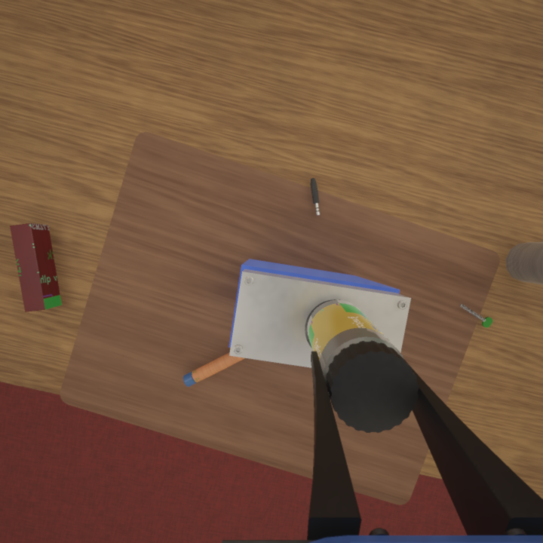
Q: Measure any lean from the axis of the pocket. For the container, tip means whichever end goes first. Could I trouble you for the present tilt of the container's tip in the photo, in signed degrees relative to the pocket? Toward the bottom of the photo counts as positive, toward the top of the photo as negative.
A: -5.1°
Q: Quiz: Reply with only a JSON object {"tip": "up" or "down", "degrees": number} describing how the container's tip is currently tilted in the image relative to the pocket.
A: {"tip": "up", "degrees": 5.1}
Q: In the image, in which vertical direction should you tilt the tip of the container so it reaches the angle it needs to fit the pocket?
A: Down
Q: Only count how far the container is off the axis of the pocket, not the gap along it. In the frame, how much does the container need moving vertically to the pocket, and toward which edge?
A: 2.3 mm, toward the bottom edge
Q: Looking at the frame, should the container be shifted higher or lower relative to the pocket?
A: Lower
